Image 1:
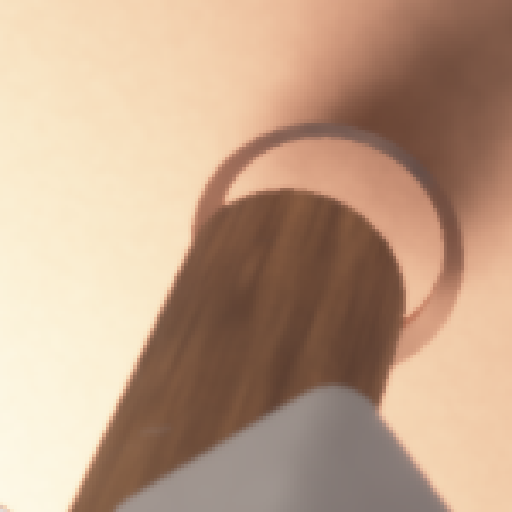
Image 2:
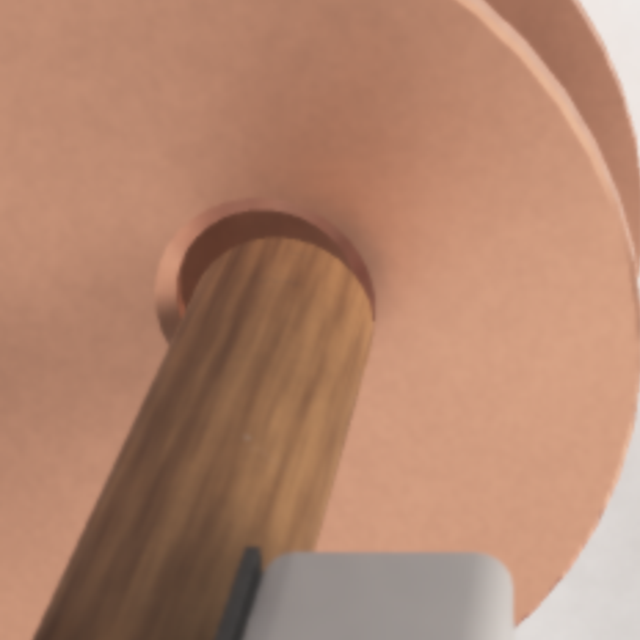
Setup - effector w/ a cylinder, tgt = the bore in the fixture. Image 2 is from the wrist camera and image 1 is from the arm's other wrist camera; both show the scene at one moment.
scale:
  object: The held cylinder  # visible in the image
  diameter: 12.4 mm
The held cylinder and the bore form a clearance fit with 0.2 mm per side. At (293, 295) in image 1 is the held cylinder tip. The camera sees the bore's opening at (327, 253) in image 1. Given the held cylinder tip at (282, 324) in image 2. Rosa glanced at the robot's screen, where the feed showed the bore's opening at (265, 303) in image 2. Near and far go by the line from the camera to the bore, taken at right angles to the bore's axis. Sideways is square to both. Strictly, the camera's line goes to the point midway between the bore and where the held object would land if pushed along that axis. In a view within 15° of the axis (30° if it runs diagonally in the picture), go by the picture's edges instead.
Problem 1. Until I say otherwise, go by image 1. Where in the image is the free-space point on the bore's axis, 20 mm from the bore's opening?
(278, 399)
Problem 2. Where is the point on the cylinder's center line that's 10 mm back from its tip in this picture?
(267, 366)
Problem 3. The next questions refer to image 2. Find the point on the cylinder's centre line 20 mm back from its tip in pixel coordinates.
(238, 444)
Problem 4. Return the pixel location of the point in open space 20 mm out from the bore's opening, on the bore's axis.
(221, 415)
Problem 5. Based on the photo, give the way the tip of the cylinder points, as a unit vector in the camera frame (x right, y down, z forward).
[0.00, -0.47, 0.88]
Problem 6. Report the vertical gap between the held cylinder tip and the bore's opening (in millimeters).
4
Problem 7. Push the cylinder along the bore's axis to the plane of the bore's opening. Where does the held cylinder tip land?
(289, 303)
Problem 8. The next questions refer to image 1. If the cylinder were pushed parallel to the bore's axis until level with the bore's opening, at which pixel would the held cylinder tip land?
(302, 268)
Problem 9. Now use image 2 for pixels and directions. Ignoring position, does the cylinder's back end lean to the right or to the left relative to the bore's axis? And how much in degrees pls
0 degrees
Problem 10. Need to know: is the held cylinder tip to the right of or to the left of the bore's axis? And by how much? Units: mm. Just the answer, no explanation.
2 mm right
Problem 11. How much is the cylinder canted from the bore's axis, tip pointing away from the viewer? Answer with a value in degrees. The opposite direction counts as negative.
-1
